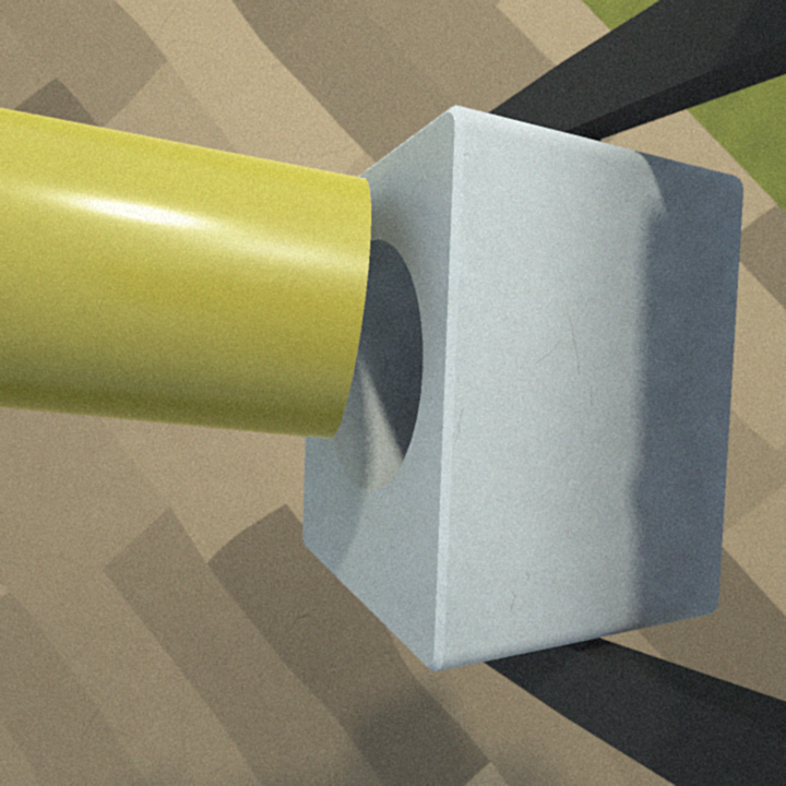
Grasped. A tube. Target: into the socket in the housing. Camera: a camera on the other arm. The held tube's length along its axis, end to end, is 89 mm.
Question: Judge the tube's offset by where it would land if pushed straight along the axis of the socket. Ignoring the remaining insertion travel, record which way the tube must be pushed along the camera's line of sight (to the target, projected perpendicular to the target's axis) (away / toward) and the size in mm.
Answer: Away, 3 mm
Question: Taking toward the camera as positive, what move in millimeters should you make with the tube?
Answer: -3 mm
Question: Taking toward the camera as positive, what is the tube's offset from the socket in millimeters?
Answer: 3 mm
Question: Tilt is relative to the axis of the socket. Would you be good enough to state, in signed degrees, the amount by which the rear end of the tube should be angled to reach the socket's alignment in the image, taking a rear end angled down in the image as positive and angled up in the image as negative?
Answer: +4.4°
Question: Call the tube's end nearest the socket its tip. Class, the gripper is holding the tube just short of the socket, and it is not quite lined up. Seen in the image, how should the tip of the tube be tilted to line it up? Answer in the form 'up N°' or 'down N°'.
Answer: up 4.4°
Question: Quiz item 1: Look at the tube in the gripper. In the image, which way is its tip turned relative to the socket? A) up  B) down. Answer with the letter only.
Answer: B
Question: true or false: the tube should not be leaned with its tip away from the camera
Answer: false
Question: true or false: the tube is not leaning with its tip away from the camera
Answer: true
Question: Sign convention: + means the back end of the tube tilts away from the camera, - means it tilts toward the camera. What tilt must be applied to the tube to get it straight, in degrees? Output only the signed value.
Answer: -12.9
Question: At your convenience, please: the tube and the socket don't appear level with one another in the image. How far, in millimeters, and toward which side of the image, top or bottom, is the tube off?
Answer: Toward the top, 7 mm
